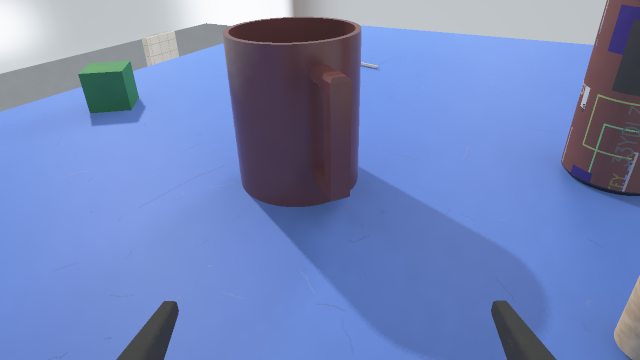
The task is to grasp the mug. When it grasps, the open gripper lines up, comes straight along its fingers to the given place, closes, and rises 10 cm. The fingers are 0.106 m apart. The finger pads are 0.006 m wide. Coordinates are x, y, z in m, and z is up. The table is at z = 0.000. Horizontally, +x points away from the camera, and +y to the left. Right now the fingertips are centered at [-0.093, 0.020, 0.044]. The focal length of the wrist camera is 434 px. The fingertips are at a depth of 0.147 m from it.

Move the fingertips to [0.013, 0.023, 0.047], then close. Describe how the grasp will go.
A finger catches its edge, and pushes it aside.
